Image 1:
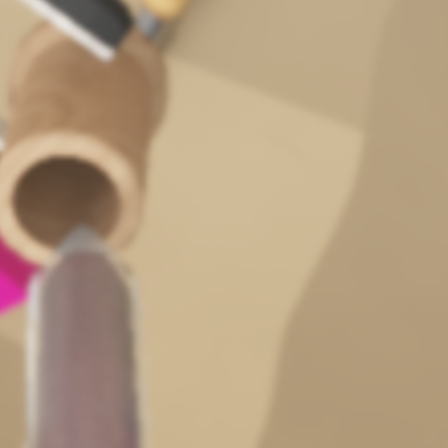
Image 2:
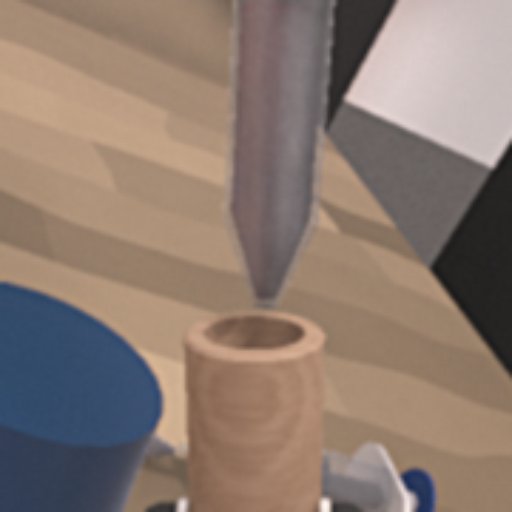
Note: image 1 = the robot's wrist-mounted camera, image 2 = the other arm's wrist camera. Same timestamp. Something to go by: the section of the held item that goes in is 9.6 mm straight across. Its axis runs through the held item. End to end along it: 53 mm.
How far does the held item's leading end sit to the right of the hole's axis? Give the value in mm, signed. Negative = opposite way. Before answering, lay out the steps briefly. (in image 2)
Tip at (265, 306), hole at (254, 332)
Gap along the axis ≈ 1.9 mm
Pushed straight in, it lands at (265, 323)
Its miss has a component of 10.8 px right
Scale that way ≈ 9.69 px/mm
Offset = 10.8 / 9.69 = 1.1 mm
So: +1.1

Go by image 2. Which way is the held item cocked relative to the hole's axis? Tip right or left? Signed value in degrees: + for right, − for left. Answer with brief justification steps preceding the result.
Tip at (265, 306)
20 mm back along its center line: (277, 106)
If it were straight, that would be at (265, 108)
The difference has a component of 12.4 px right
At about 10.26 px/mm, that's 12.4 / 10.26 = 1.2 mm
Its rear end leans asin(1.2 / 20) = 3° that way, so its tip points left
So: -3

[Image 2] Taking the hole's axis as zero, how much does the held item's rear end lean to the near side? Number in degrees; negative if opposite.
-8

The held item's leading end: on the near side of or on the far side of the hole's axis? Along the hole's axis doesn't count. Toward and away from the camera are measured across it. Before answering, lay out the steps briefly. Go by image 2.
Image 2: tip at (265, 306), hole at (254, 332)
Image 1: tip at (83, 236), hole at (66, 204)
Let g be the gap along the axis, d the offset away from image 2's camera, and s the offset to the right in image 2
s ≈ 1.1 mm
In image 2 it looks 2.7 mm out along the axis: 0.94 g + 0.34 d = 2.7
In image 1 it looks 2.1 mm across the axis (right is positive): 0.94 d - 0.35 s = 2.1
Solving: g = 1.9 mm, d = 2.6 mm
So: far side
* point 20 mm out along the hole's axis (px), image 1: (44, 316)
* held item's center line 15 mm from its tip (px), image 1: (86, 339)
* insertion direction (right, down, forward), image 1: [-0.01, -0.53, 0.85]
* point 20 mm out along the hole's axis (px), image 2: (253, 133)
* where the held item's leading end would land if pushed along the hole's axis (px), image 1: (84, 227)

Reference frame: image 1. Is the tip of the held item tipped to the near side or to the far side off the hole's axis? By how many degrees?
6° to the near side

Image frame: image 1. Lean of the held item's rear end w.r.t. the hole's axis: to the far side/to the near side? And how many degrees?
6° to the far side
